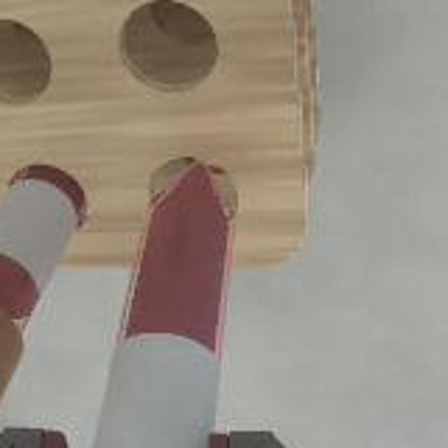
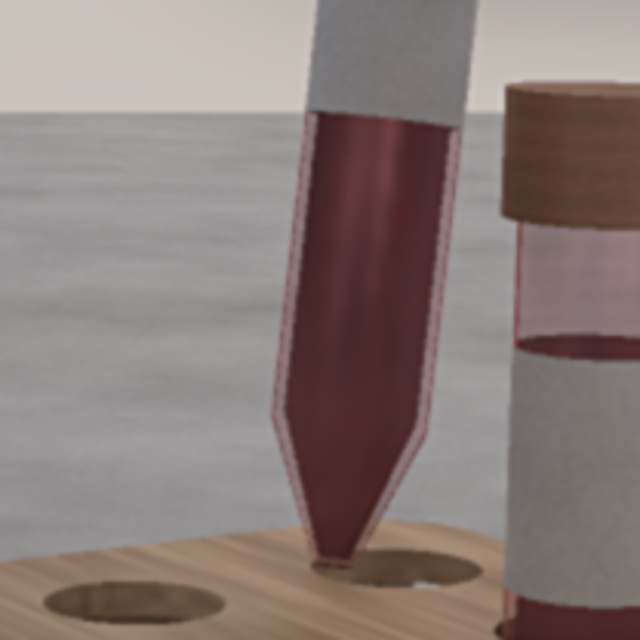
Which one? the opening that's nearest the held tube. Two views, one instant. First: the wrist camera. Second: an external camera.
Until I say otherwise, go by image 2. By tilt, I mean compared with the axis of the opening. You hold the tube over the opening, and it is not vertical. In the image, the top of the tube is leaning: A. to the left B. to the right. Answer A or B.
B
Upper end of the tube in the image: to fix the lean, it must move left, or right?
left
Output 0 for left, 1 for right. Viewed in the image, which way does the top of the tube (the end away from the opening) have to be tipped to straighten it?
0
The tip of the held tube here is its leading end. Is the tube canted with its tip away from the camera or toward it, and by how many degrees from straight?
Tip toward the camera, 7°
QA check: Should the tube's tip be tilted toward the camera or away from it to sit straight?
The tip should be tilted 7° away from the camera.
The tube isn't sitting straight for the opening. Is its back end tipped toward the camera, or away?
Away
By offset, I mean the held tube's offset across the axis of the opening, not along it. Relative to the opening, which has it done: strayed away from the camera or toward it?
toward
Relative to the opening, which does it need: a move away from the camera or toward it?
away
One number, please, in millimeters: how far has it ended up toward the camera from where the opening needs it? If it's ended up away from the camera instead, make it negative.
+2 mm
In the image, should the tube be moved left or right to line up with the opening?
Right
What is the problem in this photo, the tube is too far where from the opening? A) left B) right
A
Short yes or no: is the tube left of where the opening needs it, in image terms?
Yes
